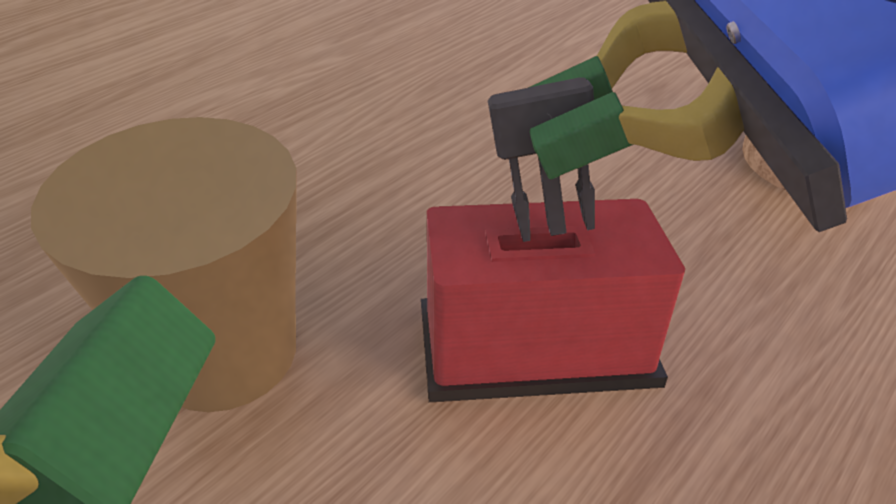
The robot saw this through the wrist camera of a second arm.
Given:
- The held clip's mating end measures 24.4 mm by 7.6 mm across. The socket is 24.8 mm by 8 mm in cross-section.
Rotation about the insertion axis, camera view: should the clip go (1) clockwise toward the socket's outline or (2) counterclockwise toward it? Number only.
2
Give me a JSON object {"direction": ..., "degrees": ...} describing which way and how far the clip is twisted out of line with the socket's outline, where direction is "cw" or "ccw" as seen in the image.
{"direction": "cw", "degrees": 3}
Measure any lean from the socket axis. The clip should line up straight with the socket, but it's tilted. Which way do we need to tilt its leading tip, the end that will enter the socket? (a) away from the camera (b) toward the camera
a
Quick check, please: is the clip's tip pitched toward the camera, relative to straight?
Yes
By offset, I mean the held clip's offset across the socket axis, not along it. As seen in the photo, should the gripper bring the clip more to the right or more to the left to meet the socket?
It should bring it more to the left.
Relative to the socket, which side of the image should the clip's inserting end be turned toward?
Left
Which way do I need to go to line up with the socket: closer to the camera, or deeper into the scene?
Closer to the camera.
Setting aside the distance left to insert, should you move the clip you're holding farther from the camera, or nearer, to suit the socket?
Nearer
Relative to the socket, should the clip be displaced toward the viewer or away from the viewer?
Toward the viewer
